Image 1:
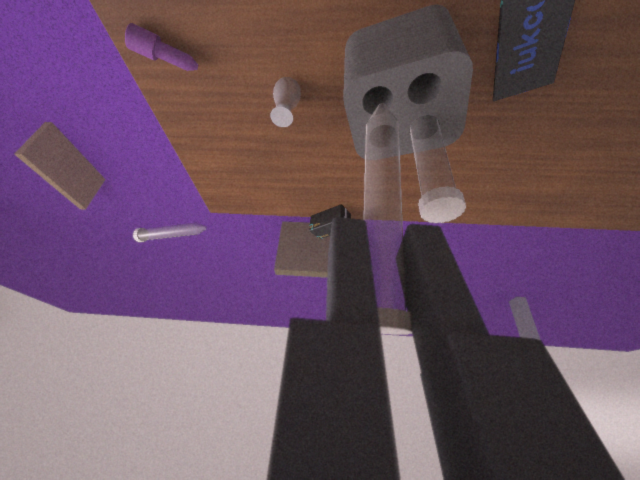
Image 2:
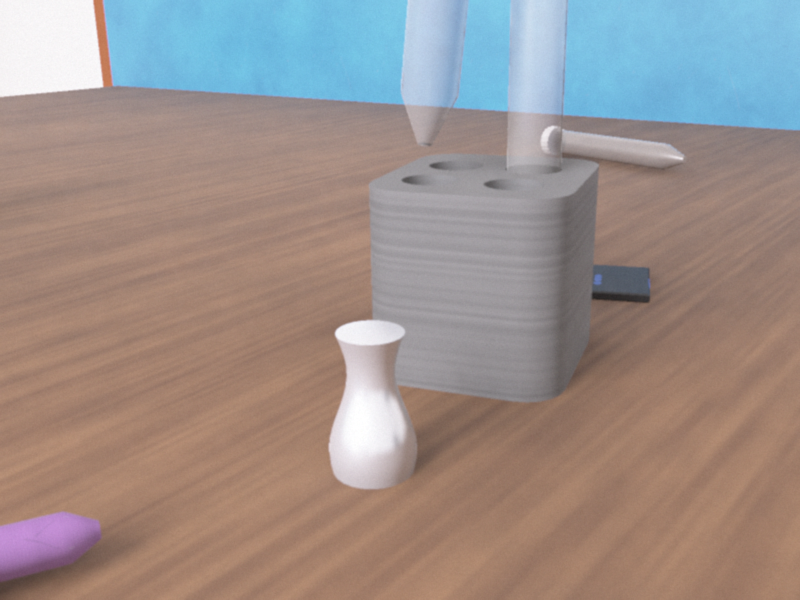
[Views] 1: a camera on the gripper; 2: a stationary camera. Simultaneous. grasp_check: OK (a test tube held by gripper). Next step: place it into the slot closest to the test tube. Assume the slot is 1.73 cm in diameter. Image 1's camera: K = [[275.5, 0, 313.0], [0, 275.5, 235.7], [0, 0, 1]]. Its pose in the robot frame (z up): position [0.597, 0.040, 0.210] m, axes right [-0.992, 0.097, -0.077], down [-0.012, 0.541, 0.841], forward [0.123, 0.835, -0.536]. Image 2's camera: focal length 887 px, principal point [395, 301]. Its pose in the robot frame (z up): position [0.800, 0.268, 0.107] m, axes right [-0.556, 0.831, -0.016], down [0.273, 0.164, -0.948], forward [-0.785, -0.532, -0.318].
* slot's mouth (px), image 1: [377, 101]
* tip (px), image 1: [382, 106]
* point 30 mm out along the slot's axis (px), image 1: [380, 135]
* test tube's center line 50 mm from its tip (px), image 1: [382, 182]
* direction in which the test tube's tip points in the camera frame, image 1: [0.10, -0.91, 0.41]
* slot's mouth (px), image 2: [430, 179]
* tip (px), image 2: [424, 144]
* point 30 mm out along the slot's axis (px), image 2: [430, 74]
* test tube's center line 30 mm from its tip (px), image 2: [434, 38]
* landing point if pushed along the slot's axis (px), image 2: [424, 177]
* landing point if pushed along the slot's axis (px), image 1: [381, 95]
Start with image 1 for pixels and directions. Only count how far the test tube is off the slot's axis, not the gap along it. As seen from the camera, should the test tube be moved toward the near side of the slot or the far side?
far
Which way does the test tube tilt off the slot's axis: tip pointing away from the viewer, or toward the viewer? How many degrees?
toward, 7 degrees
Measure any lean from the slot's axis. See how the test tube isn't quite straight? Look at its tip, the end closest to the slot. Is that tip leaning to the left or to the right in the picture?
Right
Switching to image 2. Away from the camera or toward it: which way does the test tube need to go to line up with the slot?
toward
